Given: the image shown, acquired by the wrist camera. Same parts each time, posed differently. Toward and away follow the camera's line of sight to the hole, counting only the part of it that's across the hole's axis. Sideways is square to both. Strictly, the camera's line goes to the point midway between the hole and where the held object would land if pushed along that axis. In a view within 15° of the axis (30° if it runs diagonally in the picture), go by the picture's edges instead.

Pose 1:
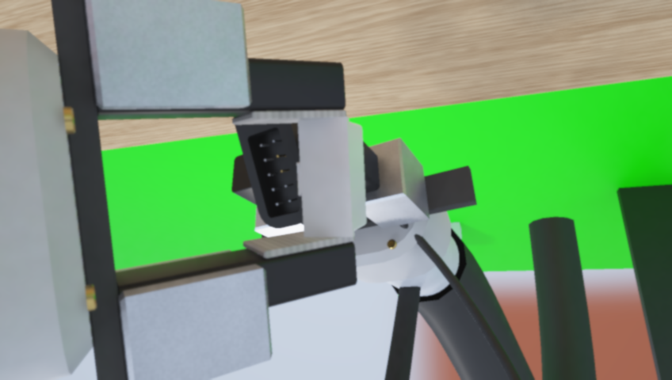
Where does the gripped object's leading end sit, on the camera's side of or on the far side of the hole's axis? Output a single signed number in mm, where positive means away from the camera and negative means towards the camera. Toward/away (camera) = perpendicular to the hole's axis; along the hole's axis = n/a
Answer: -34.2
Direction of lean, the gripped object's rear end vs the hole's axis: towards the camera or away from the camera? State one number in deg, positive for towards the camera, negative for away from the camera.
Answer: 7
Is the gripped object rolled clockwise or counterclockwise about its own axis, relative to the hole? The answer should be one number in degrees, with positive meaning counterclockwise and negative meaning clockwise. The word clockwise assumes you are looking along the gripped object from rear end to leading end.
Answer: -12
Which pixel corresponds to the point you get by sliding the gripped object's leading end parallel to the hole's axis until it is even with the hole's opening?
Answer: (356, 172)

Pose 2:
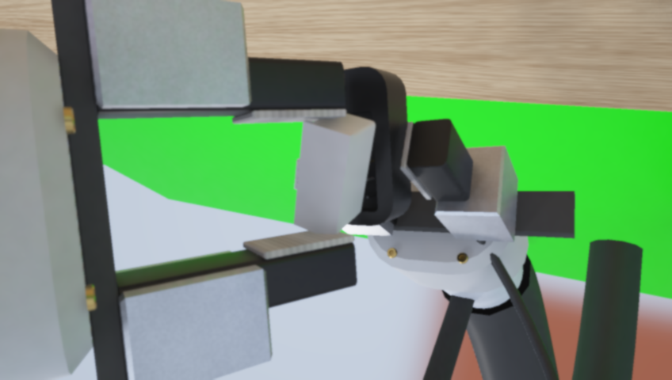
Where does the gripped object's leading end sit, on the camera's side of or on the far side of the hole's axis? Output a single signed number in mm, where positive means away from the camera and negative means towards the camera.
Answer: 0.1
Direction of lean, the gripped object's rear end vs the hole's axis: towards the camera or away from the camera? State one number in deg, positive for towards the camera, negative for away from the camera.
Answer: 0
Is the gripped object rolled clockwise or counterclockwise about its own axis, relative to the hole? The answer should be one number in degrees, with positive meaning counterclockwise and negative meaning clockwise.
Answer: -20
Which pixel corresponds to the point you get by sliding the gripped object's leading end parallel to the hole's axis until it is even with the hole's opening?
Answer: (355, 162)

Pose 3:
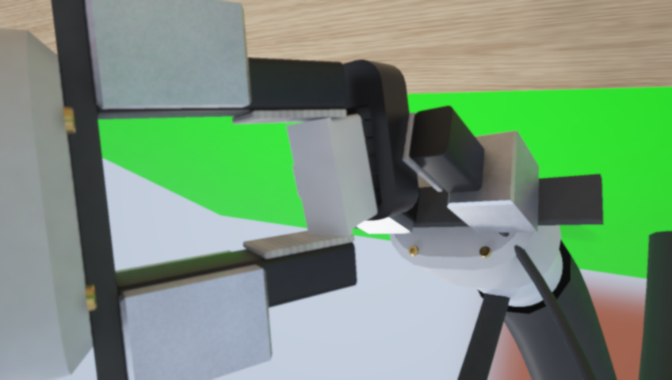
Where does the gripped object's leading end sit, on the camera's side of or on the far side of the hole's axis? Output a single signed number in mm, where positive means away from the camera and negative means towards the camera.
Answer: 0.5
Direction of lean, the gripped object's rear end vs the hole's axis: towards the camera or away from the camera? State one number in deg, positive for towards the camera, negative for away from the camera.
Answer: 2
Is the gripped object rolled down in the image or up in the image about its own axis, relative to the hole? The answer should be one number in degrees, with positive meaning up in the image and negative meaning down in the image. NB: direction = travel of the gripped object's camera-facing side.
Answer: -1
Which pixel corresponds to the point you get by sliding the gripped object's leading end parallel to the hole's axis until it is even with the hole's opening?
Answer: (356, 166)

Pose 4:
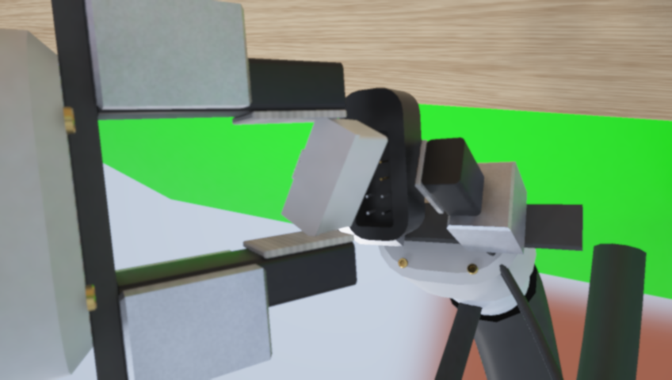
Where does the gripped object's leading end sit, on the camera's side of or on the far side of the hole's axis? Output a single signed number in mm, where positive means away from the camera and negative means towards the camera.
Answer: 0.7
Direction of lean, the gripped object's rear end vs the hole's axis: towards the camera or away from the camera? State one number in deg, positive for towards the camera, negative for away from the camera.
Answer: -5
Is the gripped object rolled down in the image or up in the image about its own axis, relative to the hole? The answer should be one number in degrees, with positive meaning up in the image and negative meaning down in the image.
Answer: -29
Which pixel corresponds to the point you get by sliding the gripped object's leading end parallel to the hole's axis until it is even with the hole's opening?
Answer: (367, 171)

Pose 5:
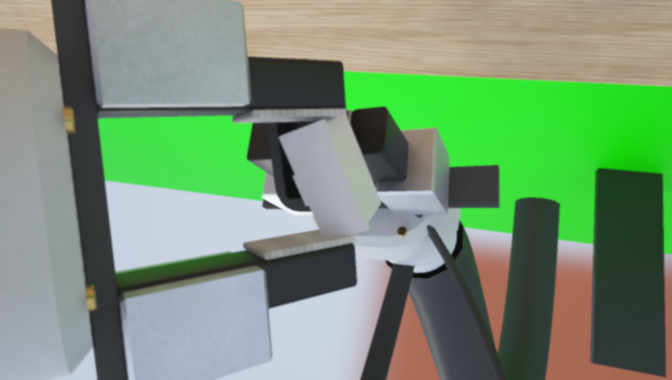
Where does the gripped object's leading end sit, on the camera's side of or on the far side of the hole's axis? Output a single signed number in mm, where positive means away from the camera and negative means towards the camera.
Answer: -16.5
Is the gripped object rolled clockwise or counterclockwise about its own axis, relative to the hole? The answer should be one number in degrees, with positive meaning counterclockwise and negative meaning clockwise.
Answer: 14
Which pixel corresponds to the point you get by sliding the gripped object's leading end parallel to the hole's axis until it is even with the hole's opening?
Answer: (348, 163)

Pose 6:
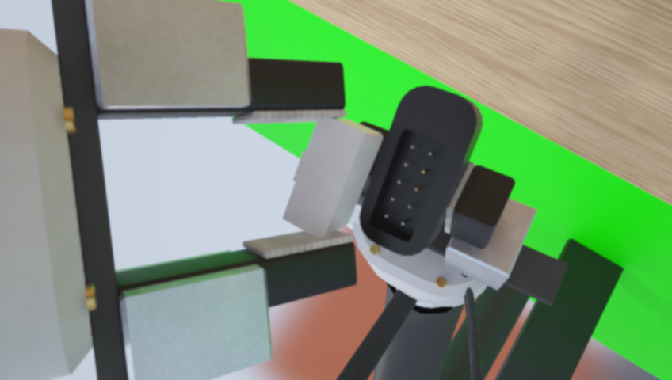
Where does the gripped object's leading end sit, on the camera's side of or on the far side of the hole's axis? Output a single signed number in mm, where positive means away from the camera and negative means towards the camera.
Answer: 18.2
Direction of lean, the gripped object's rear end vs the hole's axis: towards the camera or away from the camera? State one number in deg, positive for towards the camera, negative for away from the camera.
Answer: 0
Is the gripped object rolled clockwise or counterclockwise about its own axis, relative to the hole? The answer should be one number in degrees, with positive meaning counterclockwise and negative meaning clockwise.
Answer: -2
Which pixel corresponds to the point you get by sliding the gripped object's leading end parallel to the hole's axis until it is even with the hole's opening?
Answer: (346, 172)

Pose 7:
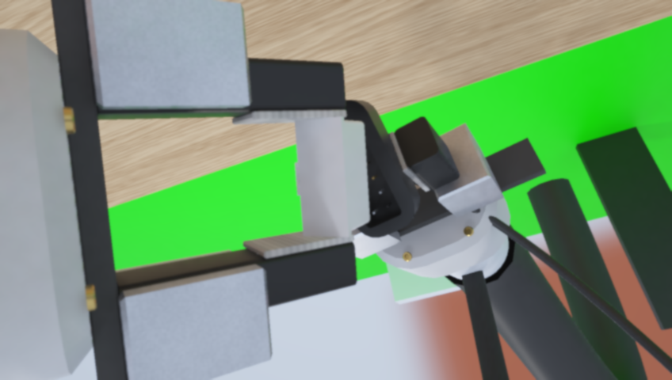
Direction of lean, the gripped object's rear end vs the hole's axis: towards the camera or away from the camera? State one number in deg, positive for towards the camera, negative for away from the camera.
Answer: -4
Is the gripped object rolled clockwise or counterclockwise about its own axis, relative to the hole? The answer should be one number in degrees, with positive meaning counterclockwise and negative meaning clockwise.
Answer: -23
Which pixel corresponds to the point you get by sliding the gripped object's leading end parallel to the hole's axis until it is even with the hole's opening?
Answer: (362, 165)

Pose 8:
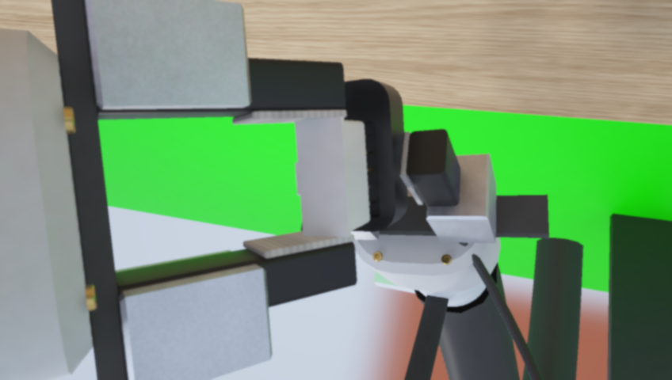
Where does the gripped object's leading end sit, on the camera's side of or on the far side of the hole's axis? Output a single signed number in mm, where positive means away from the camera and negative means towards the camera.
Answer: 0.0
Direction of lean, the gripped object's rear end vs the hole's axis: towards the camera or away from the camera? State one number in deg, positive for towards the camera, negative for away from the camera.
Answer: 0
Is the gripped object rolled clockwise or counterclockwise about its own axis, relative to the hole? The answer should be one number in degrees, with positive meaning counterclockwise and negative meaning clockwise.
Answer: 0
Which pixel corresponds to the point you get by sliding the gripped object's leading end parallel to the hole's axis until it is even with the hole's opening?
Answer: (357, 170)
